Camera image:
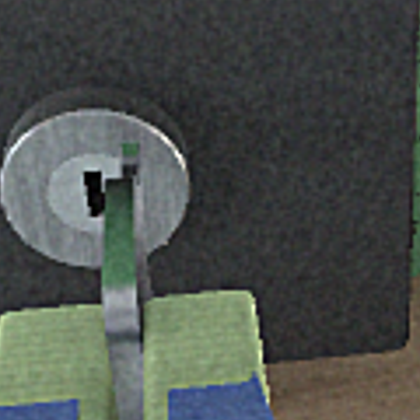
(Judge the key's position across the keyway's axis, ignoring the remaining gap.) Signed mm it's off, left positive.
-4.8 mm
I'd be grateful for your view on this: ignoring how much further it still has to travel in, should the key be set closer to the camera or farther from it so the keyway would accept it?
farther
